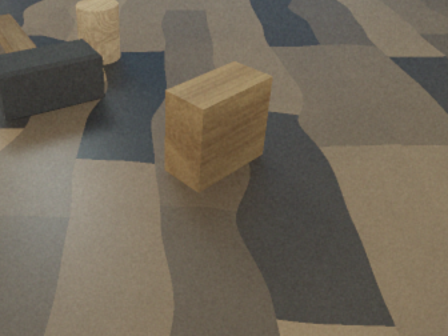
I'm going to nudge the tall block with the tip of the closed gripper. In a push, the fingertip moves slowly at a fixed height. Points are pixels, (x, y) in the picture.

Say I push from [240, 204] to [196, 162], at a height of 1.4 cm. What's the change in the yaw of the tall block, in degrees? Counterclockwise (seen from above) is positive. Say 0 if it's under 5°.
-30
